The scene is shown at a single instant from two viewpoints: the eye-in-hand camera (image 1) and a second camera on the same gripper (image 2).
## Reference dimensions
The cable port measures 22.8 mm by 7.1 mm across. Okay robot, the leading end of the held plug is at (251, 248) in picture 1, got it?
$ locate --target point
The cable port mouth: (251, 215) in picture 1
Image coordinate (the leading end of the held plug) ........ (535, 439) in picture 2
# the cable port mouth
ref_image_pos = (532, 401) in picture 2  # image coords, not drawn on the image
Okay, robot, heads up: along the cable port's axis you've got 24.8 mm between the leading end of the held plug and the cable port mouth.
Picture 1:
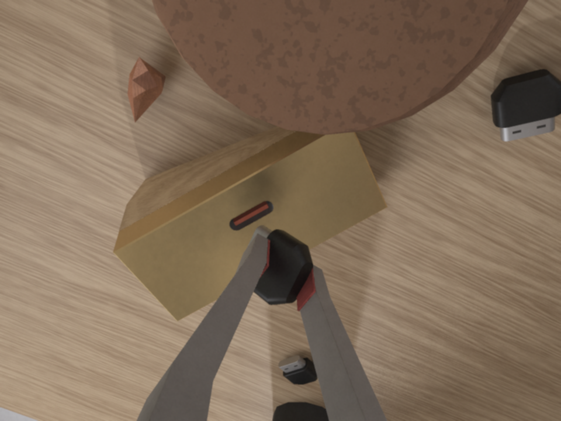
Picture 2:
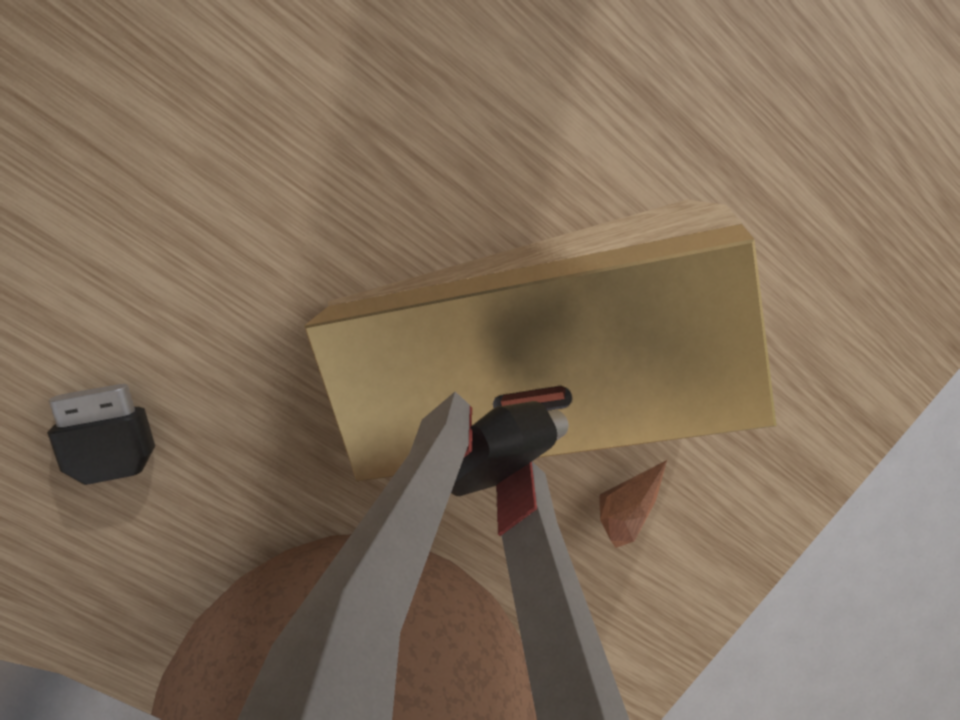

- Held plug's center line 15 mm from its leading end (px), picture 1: (276, 266)
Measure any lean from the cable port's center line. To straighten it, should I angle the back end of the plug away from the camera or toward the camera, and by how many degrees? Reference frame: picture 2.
Away from the camera, 9 degrees
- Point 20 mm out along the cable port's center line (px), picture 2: (523, 433)
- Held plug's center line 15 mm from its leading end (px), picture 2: (497, 448)
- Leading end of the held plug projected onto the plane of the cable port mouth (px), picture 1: (244, 220)
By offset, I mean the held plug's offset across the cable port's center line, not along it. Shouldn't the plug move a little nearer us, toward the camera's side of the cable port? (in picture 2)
No
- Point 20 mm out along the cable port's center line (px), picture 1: (257, 237)
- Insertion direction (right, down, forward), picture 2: [0.17, -0.36, 0.92]
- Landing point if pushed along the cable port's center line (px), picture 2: (544, 398)
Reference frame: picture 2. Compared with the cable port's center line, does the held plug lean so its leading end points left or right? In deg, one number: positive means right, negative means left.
33
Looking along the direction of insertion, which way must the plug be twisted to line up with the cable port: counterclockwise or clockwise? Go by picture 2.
clockwise
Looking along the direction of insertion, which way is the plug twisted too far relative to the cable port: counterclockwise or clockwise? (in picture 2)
counterclockwise
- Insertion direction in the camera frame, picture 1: [-0.19, -0.46, 0.87]
